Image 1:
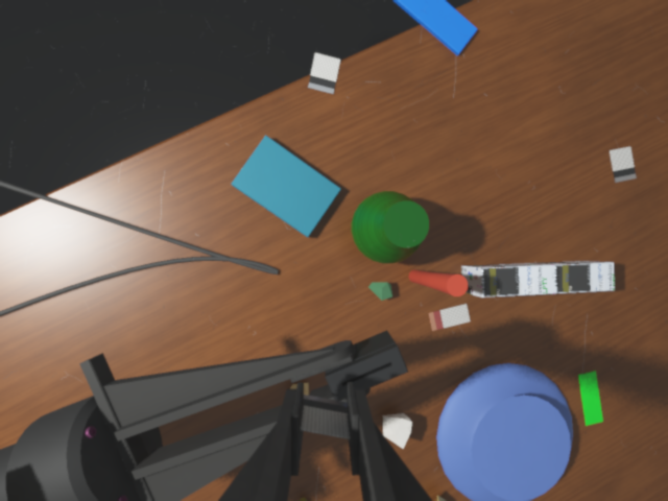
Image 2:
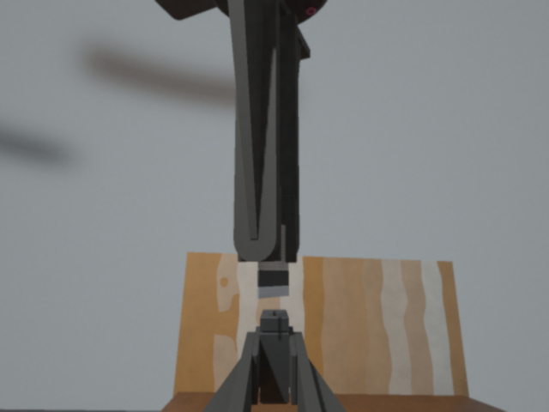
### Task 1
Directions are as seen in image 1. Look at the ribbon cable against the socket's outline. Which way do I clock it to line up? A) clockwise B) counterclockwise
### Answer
B
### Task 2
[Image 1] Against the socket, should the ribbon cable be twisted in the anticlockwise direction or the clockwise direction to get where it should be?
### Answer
anticlockwise
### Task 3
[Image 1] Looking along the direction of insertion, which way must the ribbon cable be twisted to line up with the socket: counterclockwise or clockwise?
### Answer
counterclockwise
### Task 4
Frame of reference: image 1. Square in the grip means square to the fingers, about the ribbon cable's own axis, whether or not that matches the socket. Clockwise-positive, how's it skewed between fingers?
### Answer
+11°
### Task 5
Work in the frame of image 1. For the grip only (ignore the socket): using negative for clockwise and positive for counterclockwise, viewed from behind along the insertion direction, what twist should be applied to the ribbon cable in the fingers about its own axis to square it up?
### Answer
11°
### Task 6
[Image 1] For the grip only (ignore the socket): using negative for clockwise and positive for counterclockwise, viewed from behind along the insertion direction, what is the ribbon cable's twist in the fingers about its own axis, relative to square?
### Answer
-11°
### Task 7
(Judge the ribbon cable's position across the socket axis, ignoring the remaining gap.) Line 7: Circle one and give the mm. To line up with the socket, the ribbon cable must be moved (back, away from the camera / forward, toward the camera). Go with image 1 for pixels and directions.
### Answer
Forward, toward the camera, 4 mm
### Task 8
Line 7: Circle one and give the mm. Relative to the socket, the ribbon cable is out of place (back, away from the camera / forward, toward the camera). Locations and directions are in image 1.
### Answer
Back, away from the camera, 4 mm
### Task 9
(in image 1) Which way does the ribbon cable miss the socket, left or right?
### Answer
left
